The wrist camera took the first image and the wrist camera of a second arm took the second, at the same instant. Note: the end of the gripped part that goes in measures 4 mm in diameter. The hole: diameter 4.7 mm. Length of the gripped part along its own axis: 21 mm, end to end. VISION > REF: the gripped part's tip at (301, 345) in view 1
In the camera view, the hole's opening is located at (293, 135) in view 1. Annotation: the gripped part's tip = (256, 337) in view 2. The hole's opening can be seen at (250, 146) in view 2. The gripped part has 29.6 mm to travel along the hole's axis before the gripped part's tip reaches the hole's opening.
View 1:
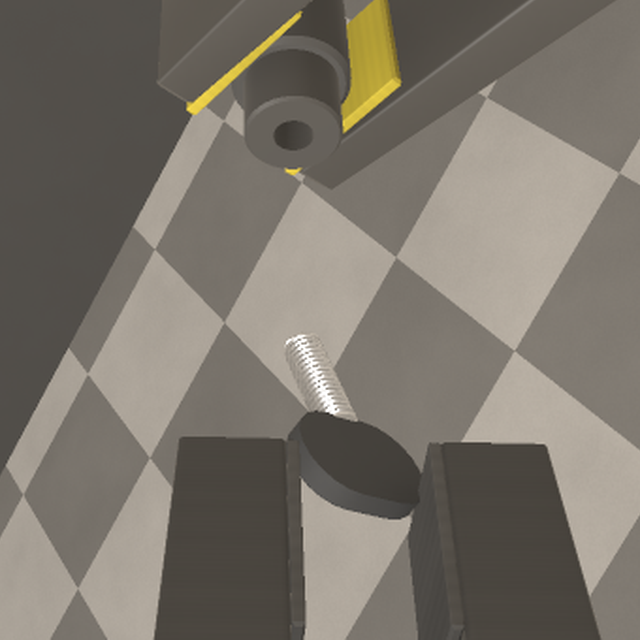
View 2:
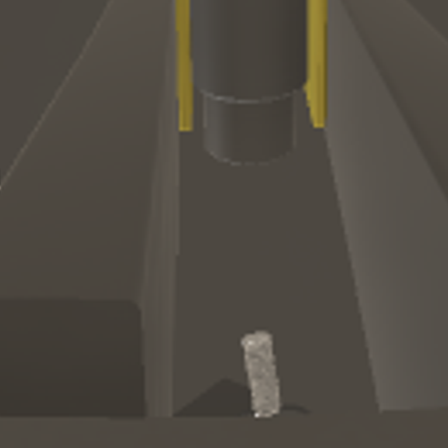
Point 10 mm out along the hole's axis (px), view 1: (296, 197)
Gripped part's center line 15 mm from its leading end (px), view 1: (353, 459)
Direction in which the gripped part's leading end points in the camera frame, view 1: [-0.27, -0.56, 0.78]
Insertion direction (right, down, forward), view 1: [0.01, -0.68, 0.74]
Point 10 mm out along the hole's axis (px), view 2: (250, 215)
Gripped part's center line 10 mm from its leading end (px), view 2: (266, 403)
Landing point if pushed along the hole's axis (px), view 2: (255, 143)
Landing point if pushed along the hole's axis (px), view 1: (292, 142)
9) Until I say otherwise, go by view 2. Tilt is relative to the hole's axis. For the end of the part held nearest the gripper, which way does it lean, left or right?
right
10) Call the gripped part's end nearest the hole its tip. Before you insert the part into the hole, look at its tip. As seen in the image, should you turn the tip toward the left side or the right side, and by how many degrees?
The right side, 8.5 degrees
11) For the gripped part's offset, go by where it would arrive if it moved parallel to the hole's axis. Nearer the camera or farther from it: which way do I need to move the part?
Nearer the camera.
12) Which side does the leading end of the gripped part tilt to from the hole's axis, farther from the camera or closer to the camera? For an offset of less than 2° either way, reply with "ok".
Farther
